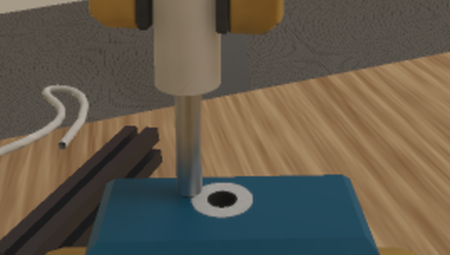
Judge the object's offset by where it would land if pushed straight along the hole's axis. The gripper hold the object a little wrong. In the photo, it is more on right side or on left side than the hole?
Left side
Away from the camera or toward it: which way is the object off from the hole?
away
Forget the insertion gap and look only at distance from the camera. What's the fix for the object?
Move it toward the camera.
